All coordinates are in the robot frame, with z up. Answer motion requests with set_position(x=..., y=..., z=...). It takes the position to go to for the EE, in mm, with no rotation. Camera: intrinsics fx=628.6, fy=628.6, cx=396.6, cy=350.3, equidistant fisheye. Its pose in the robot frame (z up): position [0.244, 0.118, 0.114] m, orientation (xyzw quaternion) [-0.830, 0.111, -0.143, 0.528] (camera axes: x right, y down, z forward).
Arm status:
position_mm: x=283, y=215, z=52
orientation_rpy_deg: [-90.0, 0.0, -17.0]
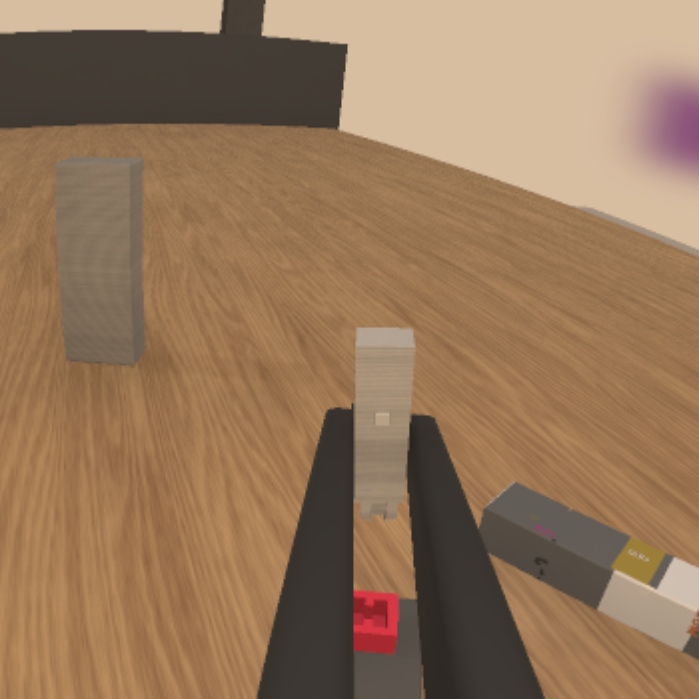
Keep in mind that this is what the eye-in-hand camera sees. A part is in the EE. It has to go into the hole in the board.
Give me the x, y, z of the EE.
x=283, y=215, z=52
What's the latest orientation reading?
[-90.0, 0.0, -17.0]
